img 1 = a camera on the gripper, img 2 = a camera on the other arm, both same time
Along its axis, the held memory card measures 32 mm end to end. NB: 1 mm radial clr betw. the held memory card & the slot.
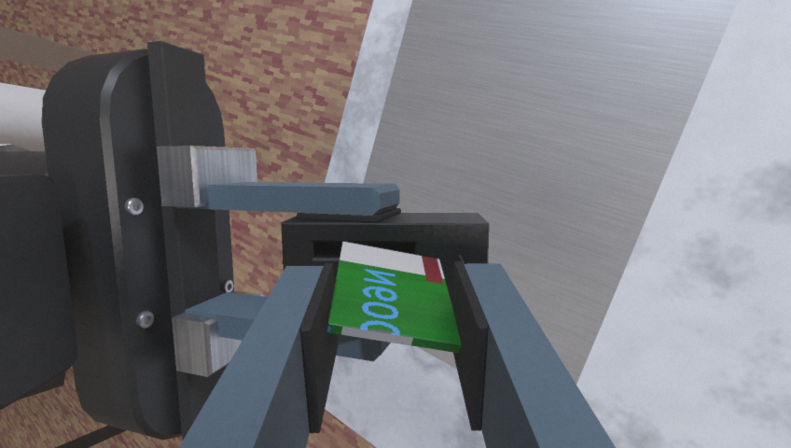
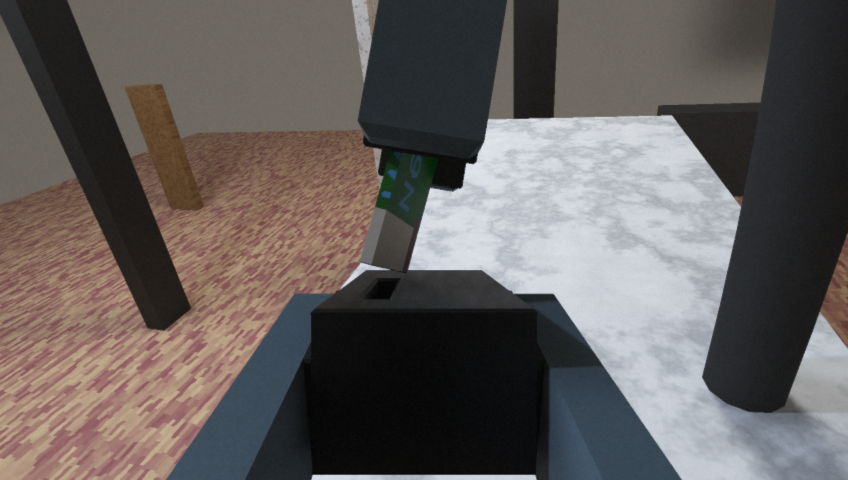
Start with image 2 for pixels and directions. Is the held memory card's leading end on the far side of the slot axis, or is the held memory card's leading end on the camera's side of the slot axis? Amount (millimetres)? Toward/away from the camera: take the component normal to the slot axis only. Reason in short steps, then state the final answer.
Image 2: leading end at (386, 268), slot at (382, 286)
Image 1: leading end at (390, 253), slot at (363, 251)
Let g be the gap along the axis, d the offset away from image 2's camera, and s the offset to the right in image 2
s ≈ 0.7 mm
In image 2 it looks 3.4 mm out along the axis: 0.99 g + 0.13 d = 3.4
In image 1 it looks 5.9 mm across the axis (right is positive): 0.77 d + 0.63 s = 5.9
Solving: g = 2.5 mm, d = 7.1 mm
Answer: far side, 7.1 mm
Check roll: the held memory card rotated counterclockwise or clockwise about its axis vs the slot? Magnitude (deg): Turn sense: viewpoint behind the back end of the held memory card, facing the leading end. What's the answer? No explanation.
clockwise, 13°
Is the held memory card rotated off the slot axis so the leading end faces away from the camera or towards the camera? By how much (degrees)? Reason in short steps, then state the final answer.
If it were straight, the held memory card would be seen about 85° from end-on
It's seen about 89° from end-on
Its back end leans 89 - 85 = 4° away from the camera, so its leading end points towards the camera
Answer: towards, 4°
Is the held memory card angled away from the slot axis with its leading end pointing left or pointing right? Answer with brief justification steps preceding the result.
Leading end at (386, 268)
20 mm back along its center line: (414, 168)
If it were straight, that would be at (386, 162)
The difference has a component of 28.0 px right
At about 5.26 px/mm, that's 28.0 / 5.26 = 5.3 mm
Its back end leans asin(5.3 / 20) = 15° that way, so its leading end points left
Answer: left
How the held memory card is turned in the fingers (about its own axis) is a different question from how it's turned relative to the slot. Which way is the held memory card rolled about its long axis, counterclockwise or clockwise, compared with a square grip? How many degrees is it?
clockwise, 13°
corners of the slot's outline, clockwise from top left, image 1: (312, 242), (415, 243), (415, 259), (313, 258)
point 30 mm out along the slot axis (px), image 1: (339, 286)
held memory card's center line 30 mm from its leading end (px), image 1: (395, 331)
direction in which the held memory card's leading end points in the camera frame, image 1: [-0.04, -0.40, 0.92]
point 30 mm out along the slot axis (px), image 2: (381, 112)
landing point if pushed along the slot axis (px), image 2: (386, 281)
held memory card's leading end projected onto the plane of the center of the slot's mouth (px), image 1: (391, 251)
